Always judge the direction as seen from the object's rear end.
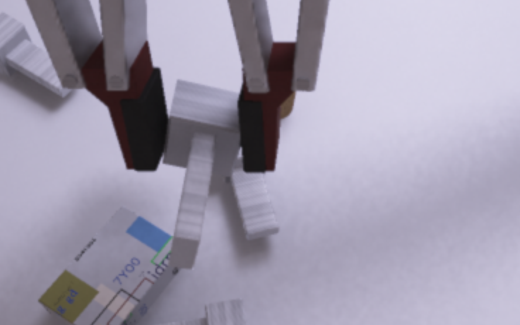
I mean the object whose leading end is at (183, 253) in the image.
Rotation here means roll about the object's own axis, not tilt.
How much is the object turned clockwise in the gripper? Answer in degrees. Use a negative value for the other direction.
-16
